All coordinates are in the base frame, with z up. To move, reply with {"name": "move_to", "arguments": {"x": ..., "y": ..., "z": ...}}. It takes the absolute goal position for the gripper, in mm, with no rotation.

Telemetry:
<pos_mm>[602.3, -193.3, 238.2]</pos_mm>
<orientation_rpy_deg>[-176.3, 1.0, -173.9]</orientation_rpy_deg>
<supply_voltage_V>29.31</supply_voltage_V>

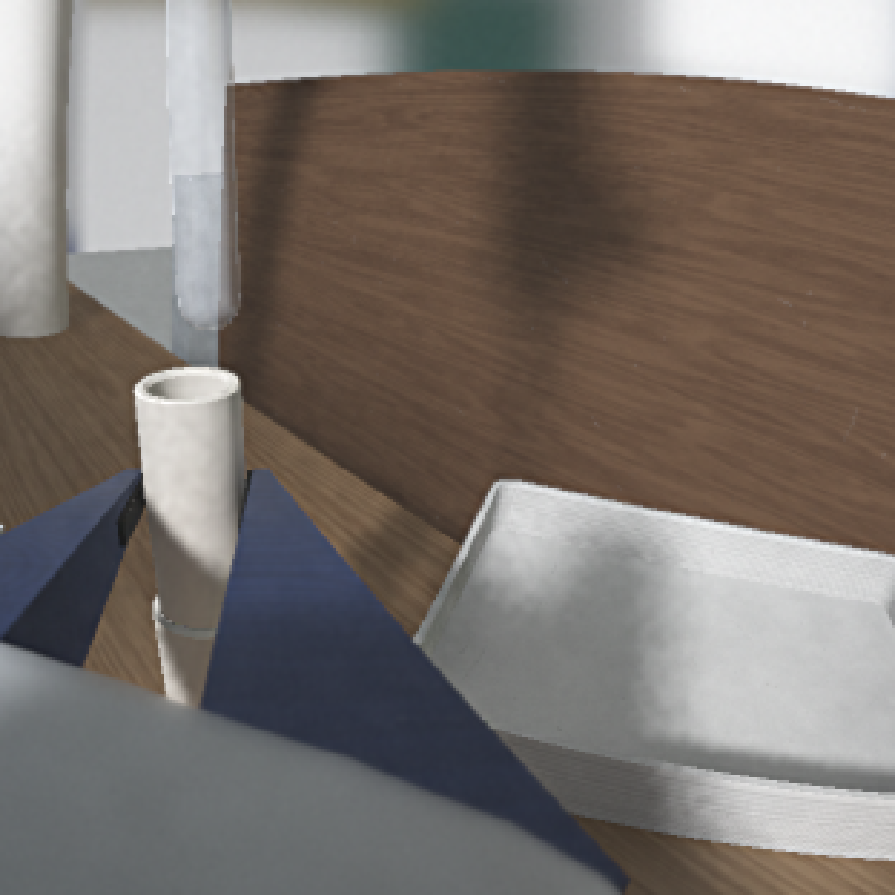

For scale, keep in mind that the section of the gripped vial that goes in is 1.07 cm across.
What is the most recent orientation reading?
[-176.3, 1.0, -173.9]

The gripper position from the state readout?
[602.3, -193.3, 238.2]
